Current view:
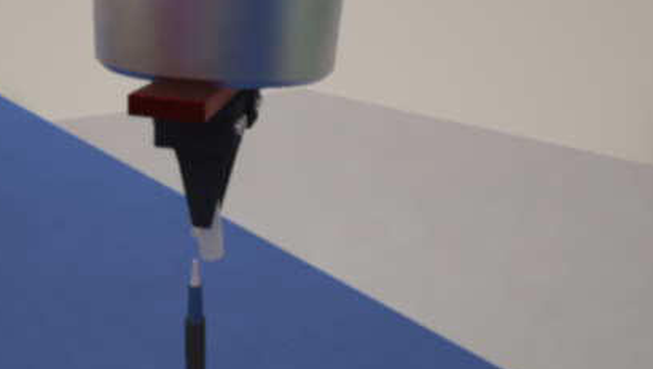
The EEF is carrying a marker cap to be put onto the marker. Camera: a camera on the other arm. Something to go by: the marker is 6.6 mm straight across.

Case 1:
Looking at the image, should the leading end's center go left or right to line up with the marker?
Left
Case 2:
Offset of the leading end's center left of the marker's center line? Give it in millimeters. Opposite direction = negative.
-7
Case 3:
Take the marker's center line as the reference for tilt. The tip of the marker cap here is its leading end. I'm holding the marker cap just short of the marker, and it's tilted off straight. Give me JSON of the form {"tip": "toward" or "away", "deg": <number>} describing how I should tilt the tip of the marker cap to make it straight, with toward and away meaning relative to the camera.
{"tip": "toward", "deg": 9}
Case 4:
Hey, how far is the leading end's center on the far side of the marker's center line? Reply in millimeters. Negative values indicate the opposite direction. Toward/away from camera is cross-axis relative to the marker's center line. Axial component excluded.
4
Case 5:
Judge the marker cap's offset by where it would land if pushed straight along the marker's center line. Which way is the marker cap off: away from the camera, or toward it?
away
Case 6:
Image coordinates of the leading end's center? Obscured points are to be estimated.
(211, 254)
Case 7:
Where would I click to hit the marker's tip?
(195, 260)
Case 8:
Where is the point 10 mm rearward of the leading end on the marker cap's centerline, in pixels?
(209, 233)
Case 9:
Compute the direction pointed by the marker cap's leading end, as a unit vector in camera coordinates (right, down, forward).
[0.08, 0.84, 0.54]
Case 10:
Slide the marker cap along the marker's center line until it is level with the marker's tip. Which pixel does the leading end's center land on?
(211, 256)
